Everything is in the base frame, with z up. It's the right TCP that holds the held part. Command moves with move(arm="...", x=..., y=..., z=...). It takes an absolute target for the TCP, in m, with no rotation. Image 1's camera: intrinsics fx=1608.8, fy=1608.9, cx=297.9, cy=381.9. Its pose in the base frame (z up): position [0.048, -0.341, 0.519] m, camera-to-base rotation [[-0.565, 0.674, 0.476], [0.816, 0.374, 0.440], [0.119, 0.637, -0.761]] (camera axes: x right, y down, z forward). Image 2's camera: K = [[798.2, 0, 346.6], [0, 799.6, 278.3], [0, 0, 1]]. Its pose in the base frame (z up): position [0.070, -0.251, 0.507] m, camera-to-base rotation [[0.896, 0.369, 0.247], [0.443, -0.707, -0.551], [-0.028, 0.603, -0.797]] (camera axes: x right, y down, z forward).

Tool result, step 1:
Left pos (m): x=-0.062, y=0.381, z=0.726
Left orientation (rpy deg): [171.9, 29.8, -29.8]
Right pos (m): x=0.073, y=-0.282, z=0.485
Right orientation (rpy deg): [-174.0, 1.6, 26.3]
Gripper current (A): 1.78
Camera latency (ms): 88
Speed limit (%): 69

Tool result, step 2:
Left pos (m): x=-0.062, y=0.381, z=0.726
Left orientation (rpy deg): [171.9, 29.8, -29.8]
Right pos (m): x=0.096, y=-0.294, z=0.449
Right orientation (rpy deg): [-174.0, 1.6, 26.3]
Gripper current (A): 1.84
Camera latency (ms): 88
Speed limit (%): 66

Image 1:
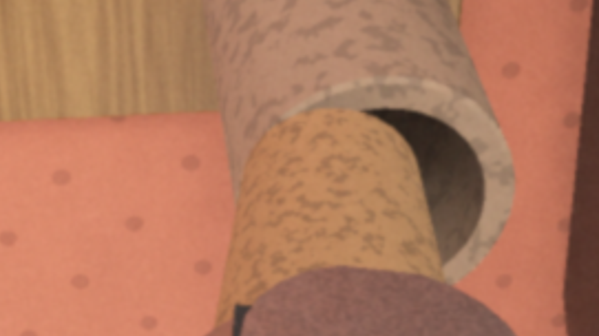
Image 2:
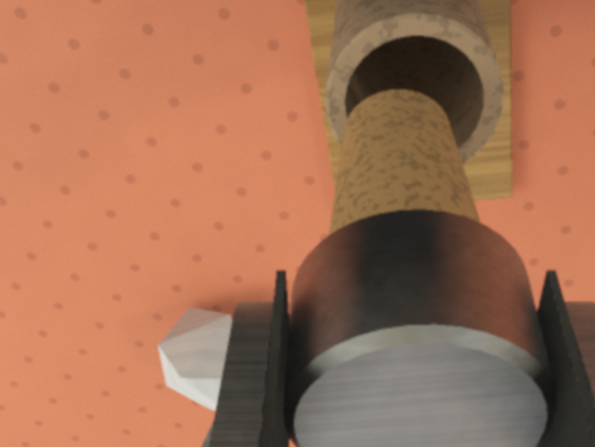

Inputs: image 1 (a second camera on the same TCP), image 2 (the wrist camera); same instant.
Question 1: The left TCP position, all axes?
x=-0.062, y=0.381, z=0.726
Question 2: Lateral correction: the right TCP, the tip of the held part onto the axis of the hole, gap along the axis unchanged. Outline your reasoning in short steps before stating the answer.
Now at x=0.096, y=-0.294, z=0.449
Move by x=0.000, y=0.005, z=0.000
x: 0.096 + 0.000 = 0.096
y: -0.294 + 0.005 = -0.289
z: 0.449 + 0.000 = 0.449
Answer: move(arm="right", x=0.096, y=-0.289, z=0.449)
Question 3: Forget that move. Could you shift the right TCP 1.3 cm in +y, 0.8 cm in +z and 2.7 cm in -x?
move(arm="right", x=0.069, y=-0.281, z=0.457)
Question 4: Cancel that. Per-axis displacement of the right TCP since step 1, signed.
x=0.023, y=-0.012, z=-0.036
